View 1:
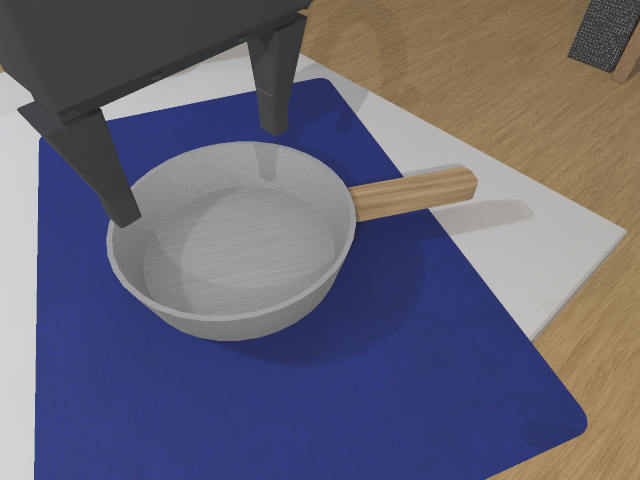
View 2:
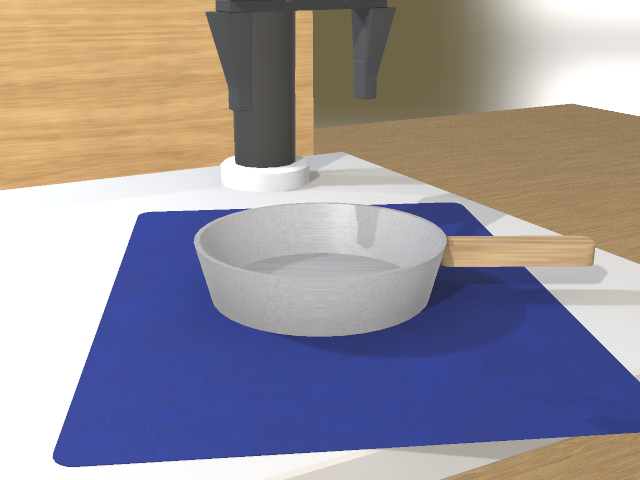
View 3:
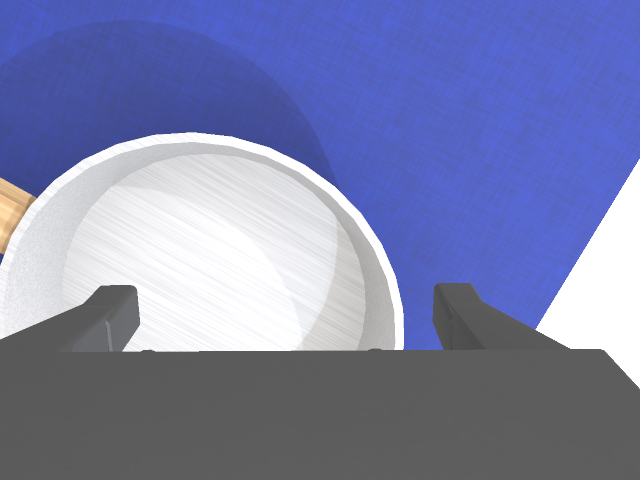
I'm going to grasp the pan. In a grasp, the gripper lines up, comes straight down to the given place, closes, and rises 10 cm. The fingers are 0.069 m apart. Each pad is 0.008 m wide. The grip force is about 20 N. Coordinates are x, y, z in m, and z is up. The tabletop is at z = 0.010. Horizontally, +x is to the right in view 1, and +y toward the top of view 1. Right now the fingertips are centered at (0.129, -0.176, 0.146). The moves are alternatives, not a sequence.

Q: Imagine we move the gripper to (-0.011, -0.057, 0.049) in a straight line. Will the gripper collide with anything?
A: No.

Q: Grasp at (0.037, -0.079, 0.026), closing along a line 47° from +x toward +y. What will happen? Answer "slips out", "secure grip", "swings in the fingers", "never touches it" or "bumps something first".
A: bumps something first

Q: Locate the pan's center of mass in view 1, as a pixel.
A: (247, 240)
